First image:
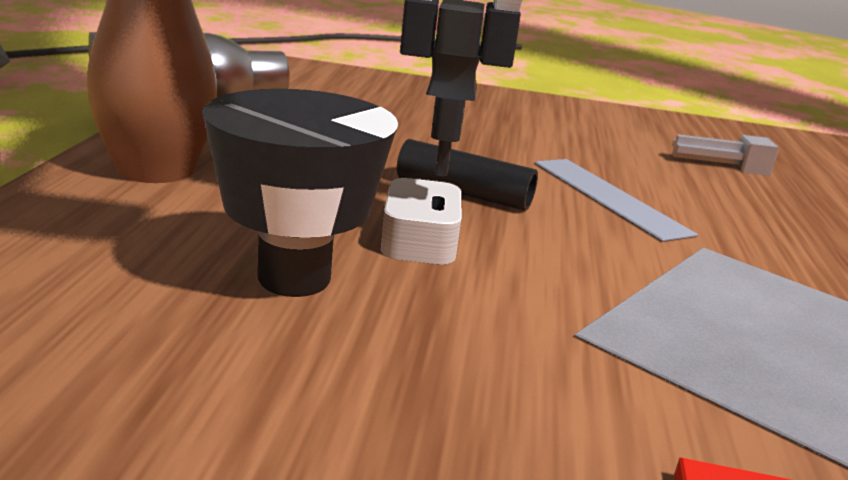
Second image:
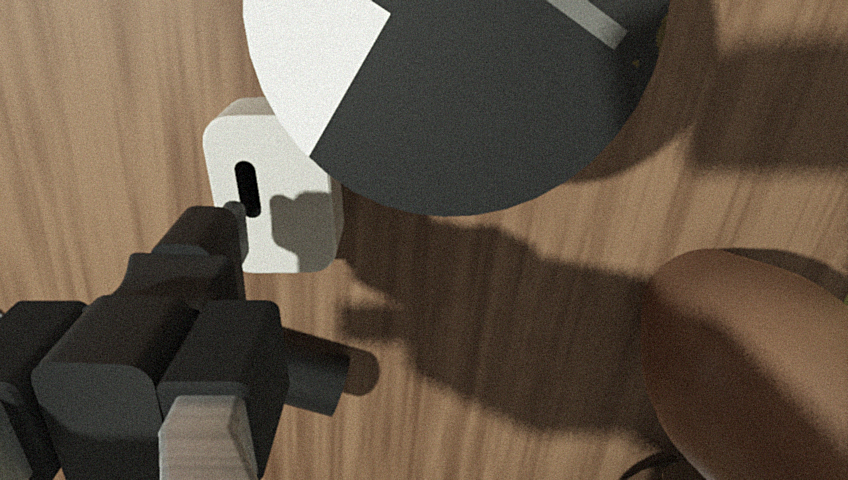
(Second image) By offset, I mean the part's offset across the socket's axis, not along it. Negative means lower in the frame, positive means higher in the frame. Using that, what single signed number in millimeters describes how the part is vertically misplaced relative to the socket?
-4 mm

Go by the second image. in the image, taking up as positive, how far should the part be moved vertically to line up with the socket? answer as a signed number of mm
+4 mm

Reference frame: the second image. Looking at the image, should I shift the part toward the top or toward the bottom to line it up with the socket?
Shift it toward the top of the image.

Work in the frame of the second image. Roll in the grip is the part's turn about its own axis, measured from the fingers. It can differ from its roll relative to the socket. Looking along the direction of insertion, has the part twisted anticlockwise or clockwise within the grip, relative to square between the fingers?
clockwise

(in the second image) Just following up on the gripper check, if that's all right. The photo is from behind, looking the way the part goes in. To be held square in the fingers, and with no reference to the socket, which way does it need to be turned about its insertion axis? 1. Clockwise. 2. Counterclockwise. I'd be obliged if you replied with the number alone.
2

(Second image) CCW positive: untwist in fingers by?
+3°

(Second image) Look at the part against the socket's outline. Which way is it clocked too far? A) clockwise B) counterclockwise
A
